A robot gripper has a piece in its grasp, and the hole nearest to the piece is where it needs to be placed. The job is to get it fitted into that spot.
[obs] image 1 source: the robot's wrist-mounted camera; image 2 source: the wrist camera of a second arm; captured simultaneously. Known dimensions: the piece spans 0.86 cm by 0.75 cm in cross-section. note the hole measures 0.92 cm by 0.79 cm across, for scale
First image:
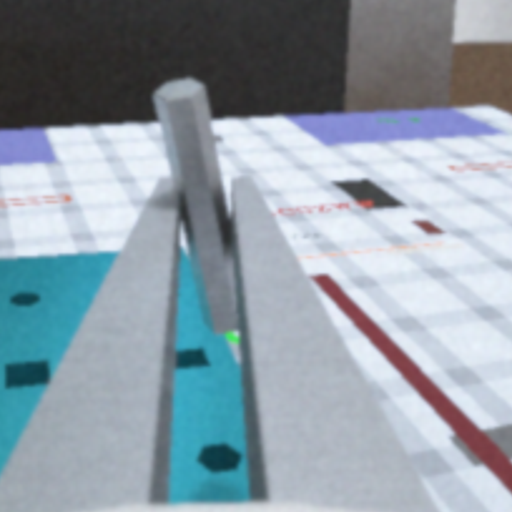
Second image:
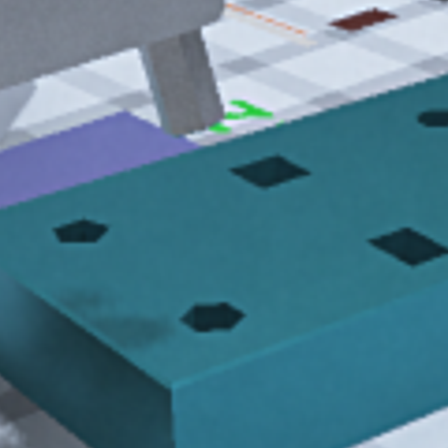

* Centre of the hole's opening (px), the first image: (219, 457)
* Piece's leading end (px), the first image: (226, 320)
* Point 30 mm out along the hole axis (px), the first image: (225, 308)
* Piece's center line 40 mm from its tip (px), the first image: (186, 124)
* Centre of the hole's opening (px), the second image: (212, 317)
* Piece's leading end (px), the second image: (195, 126)
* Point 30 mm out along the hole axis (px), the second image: (200, 111)
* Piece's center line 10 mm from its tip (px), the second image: (173, 53)
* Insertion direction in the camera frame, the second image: [0.02, 0.90, 0.43]
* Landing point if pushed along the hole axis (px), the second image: (206, 319)
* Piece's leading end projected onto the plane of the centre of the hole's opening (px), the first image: (220, 461)

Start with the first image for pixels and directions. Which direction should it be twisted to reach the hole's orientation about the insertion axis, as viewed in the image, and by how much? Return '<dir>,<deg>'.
counterclockwise,13

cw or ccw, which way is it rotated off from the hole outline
cw

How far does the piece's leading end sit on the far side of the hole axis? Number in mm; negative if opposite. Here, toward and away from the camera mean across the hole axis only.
-0.9

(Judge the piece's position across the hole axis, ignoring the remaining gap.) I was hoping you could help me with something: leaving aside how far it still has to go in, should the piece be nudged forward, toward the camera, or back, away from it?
back

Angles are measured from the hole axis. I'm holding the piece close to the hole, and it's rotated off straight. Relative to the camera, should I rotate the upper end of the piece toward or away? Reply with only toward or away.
away

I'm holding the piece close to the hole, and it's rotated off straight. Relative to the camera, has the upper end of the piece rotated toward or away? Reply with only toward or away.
toward

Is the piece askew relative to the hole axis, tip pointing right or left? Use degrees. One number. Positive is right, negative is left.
12
